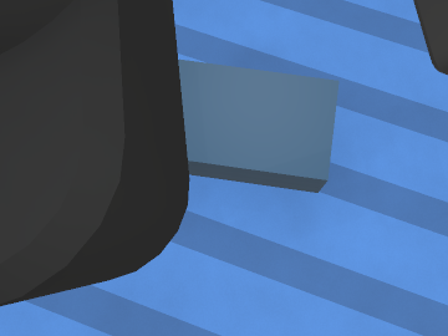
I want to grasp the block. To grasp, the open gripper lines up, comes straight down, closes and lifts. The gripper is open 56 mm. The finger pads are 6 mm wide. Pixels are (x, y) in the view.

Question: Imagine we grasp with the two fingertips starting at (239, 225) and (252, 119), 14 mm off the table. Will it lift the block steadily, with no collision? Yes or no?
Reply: No
